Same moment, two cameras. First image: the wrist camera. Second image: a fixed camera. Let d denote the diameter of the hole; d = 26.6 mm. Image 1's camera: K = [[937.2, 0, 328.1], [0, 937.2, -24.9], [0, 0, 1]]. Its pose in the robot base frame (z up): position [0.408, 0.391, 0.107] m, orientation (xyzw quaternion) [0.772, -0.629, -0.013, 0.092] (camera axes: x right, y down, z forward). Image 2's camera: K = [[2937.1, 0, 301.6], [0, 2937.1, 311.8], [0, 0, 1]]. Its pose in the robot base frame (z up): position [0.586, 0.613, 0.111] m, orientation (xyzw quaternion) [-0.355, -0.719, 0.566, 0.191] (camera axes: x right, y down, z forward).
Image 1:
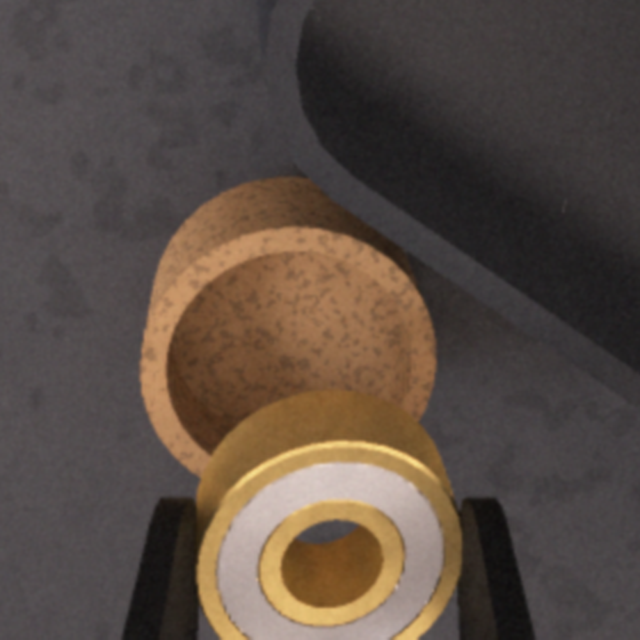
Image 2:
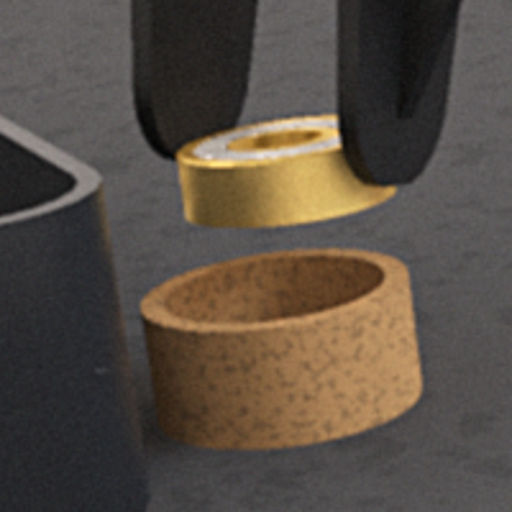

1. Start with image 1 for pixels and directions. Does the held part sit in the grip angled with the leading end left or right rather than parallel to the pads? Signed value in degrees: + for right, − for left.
-7
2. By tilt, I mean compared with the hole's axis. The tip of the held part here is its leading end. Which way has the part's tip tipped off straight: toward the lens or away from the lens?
Toward the lens, by 3°.
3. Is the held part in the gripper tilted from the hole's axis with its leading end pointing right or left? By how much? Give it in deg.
1 degree left
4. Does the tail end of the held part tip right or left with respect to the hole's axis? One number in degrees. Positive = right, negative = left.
+1
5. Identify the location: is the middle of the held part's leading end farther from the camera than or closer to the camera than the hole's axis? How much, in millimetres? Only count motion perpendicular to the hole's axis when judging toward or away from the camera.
10.7 mm farther
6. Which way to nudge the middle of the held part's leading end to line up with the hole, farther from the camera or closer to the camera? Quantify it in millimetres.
10.7 mm closer
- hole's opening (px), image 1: [290, 367]
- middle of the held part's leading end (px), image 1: [322, 502]
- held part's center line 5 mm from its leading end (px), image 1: [328, 541]
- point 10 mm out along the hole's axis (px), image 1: [296, 425]
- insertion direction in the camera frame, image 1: [-0.09, -0.16, 0.98]
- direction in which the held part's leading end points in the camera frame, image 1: [-0.12, -0.20, 0.97]
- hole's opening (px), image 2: [273, 288]
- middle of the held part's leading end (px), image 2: [290, 202]
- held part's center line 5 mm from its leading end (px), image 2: [285, 161]
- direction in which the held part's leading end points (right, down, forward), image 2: [0.13, 0.96, 0.24]
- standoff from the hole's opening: 7.5 mm
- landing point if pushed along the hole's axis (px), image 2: [298, 261]
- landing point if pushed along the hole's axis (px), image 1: [316, 453]
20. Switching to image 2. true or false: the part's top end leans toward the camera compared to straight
false
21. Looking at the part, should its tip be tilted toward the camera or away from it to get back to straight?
away
